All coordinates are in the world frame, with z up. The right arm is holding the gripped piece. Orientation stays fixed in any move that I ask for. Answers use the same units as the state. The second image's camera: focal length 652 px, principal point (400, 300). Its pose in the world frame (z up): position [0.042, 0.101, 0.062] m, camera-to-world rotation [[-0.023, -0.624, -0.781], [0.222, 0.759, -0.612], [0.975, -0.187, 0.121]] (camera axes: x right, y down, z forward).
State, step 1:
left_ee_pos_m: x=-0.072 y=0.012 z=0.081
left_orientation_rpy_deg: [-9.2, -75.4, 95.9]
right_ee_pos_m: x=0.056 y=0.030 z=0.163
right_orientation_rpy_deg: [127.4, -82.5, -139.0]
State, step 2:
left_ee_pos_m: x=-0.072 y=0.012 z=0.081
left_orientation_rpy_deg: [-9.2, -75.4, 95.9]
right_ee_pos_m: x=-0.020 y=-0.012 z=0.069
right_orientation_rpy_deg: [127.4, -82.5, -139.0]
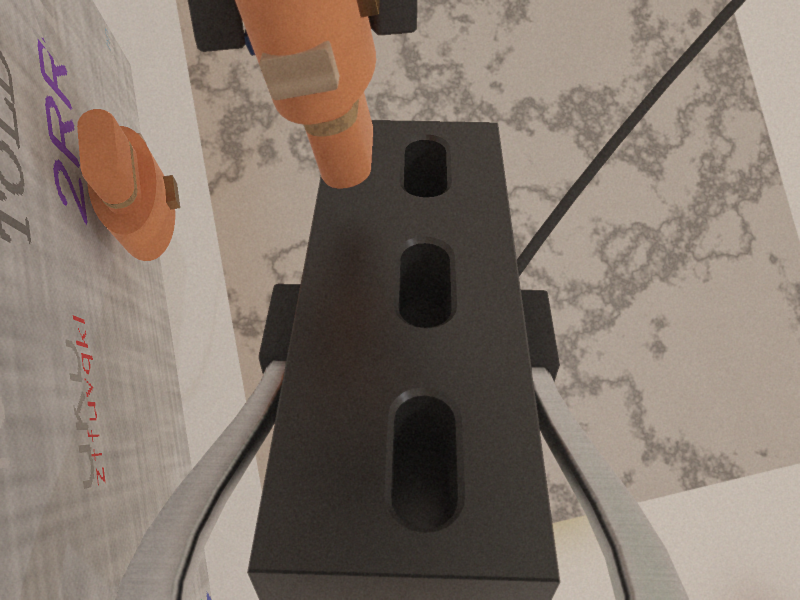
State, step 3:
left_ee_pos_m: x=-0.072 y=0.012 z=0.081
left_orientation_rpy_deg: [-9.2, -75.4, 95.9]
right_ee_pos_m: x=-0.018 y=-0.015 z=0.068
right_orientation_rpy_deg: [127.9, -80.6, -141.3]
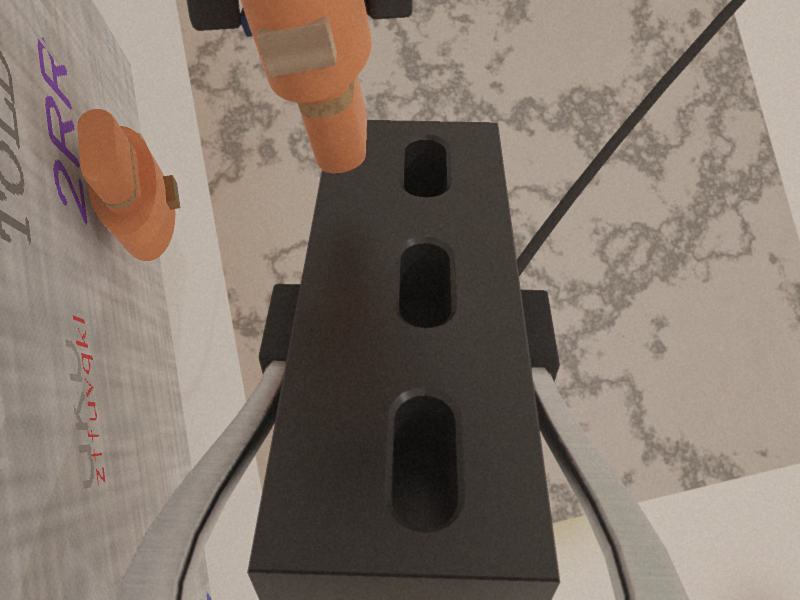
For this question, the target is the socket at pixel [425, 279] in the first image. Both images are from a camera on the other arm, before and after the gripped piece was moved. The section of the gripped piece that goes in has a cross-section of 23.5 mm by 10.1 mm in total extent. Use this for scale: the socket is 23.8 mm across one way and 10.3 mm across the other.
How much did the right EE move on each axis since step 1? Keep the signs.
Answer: x=-0.074 y=-0.045 z=-0.095
